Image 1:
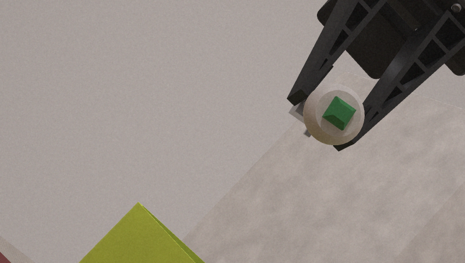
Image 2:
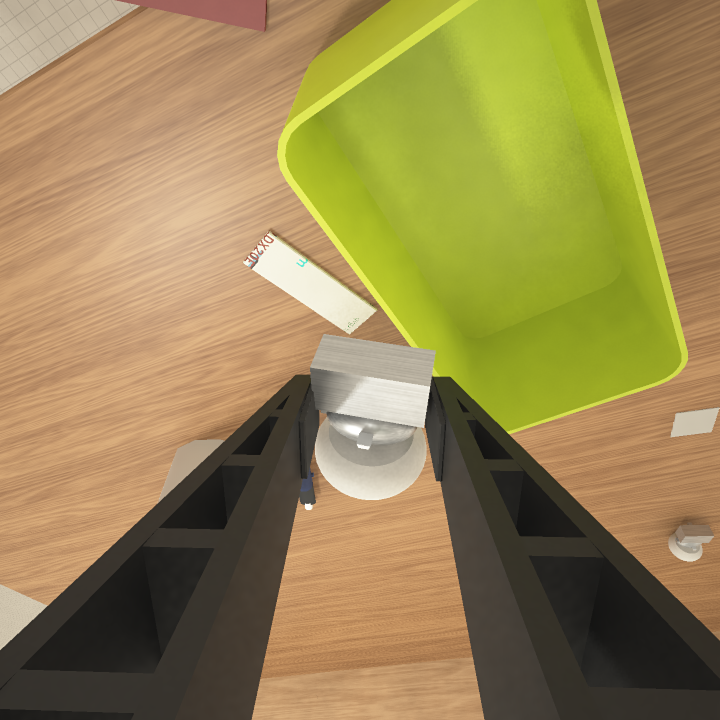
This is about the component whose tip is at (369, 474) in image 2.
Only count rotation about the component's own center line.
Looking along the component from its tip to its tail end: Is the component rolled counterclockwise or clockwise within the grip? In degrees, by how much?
11° counterclockwise

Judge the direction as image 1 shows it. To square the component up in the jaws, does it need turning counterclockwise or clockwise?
clockwise

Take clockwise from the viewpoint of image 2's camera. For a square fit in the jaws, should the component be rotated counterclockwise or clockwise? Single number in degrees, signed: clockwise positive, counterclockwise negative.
-11

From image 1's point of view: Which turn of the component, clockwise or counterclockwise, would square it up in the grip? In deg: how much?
11° clockwise
